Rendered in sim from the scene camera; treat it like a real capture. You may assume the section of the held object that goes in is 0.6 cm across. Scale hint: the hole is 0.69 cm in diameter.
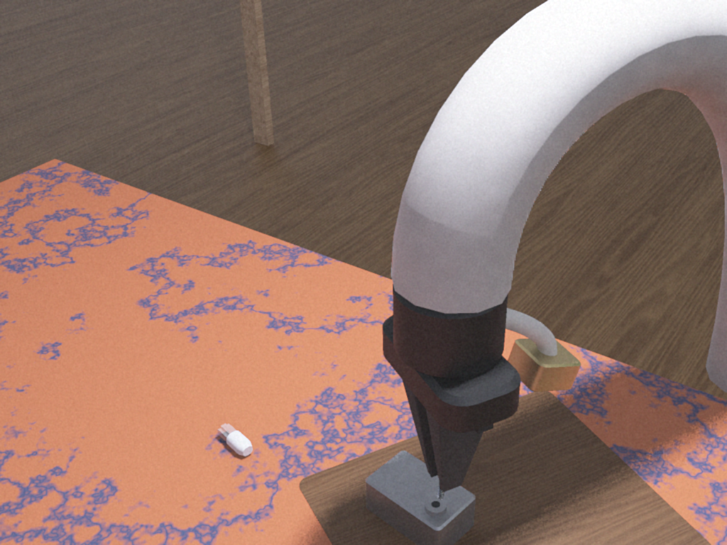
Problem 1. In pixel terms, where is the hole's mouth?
[435, 504]

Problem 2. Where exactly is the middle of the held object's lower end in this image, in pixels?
[439, 496]

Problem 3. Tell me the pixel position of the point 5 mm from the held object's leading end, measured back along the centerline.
[441, 491]

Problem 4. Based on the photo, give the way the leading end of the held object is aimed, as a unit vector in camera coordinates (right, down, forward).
[-0.16, 0.87, 0.46]

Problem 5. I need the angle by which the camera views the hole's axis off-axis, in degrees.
43°

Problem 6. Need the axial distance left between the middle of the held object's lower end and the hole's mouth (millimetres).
9.7 mm

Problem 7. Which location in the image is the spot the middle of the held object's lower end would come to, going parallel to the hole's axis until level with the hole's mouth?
[439, 505]

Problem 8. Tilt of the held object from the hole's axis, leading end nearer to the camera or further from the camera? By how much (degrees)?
Hard to tell from this view: somewhere between 39° nearer and 1° further. A closer look or another angle would help.

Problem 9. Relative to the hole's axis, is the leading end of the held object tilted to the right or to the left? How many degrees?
Unclear from this view: somewhere between 27° left and 3° right. I'd look again from closer, or from another side.

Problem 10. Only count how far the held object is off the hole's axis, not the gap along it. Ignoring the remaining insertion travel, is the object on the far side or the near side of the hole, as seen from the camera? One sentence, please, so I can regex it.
It is on the near side.

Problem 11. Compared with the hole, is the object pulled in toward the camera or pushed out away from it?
Pulled in
